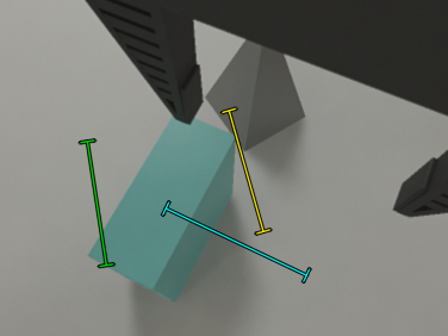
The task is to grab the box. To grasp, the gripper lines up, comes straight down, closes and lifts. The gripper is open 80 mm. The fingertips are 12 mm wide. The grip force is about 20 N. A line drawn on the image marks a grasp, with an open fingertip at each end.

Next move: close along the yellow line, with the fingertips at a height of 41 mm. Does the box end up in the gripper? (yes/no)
no
